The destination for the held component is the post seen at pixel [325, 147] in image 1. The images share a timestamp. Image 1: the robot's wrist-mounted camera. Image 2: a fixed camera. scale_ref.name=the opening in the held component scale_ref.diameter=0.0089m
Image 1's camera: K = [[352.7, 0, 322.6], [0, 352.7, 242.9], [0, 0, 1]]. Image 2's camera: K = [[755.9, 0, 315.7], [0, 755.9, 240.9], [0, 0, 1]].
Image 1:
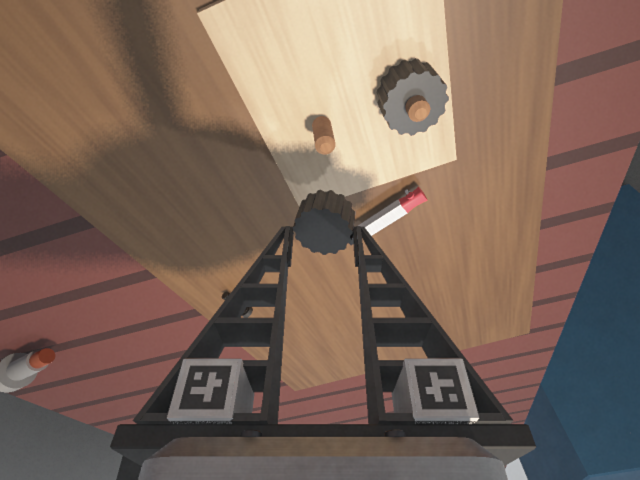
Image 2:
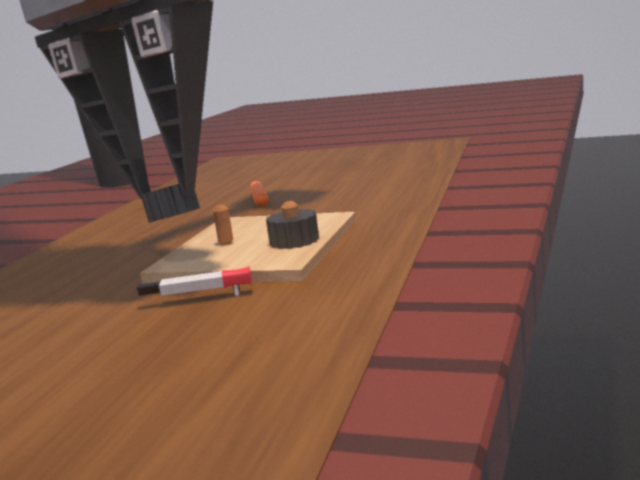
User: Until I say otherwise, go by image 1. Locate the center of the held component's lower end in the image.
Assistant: (327, 213)

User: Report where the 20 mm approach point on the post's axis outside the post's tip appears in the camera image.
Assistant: (330, 176)

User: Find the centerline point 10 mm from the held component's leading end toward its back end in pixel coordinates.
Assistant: (323, 226)

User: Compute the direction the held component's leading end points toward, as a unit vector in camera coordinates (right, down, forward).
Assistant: [0.16, -0.66, 0.74]

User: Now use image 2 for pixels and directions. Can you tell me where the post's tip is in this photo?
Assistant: (219, 205)

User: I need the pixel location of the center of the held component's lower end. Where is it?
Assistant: (174, 215)

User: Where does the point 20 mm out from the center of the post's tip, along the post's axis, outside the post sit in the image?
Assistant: (213, 169)

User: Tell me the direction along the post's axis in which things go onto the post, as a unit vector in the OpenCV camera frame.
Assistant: [0.12, 0.95, 0.28]

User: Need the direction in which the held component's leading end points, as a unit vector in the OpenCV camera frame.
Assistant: [0.28, 0.96, 0.07]

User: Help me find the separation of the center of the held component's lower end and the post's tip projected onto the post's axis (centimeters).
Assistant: 0.37 cm

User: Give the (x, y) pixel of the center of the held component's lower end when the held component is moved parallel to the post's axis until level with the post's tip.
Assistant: (176, 222)

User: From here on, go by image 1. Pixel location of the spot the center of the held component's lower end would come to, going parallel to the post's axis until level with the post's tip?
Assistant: (326, 208)

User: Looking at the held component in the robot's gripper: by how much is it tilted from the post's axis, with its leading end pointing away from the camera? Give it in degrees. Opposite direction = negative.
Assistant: +6

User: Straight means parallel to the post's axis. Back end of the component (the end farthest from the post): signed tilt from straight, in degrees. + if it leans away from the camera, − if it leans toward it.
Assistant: -6°

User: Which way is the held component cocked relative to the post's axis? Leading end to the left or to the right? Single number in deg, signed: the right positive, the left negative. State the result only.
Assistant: +14

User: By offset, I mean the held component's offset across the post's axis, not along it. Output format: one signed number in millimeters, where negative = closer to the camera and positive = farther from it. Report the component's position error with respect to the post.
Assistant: 32.0

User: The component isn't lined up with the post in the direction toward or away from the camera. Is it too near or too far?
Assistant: Too far

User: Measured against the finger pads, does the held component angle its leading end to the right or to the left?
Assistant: Right
